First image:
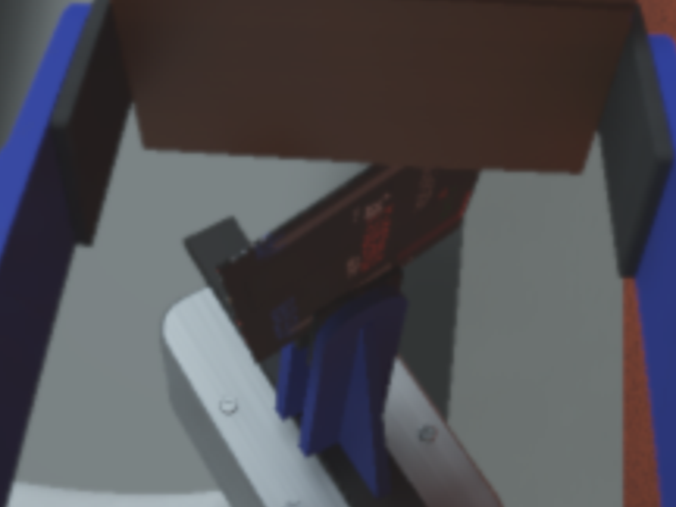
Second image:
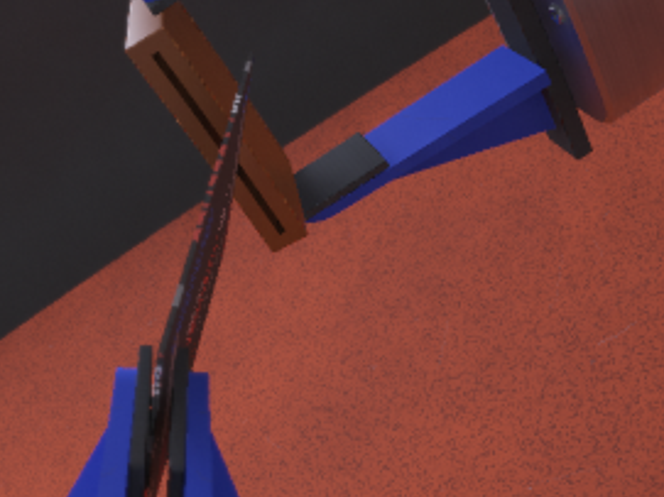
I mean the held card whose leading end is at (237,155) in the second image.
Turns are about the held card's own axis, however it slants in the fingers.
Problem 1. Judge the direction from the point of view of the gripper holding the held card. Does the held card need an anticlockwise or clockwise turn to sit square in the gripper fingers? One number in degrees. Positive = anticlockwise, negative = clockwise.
2.4
